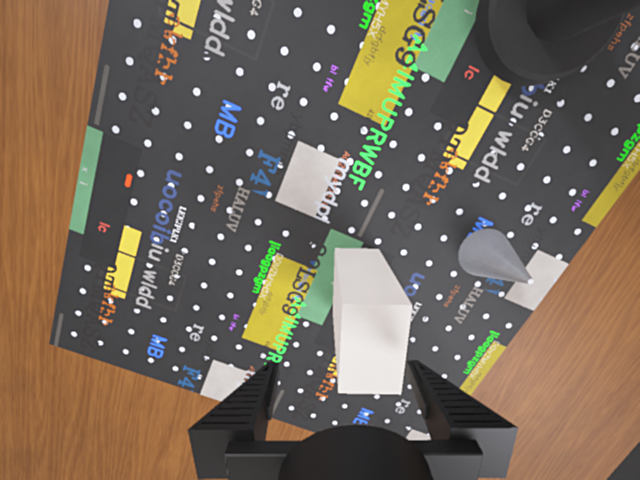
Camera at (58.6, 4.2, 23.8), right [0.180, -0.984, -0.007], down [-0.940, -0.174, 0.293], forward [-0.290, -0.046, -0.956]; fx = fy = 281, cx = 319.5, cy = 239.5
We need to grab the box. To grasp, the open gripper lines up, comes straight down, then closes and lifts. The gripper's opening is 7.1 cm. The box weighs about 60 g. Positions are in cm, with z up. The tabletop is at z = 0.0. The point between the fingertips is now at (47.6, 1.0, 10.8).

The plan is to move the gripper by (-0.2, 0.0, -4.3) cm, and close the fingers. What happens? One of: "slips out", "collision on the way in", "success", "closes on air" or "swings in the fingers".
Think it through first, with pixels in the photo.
Open fingertips: (287, 325) and (387, 324)
Their height above the table: 6.6 cm
Way in: a finger hits the box at (403, 350).
Answer: collision on the way in

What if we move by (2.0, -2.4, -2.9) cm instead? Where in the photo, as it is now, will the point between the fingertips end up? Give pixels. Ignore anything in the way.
(382, 314)

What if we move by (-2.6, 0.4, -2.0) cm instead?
(327, 375)

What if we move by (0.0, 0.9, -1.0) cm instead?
(327, 352)

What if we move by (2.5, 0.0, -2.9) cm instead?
(347, 301)

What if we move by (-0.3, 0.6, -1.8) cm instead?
(330, 348)

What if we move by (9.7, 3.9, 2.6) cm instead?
(299, 187)

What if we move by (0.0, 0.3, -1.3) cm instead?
(336, 351)

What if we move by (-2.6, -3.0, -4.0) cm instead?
(371, 362)
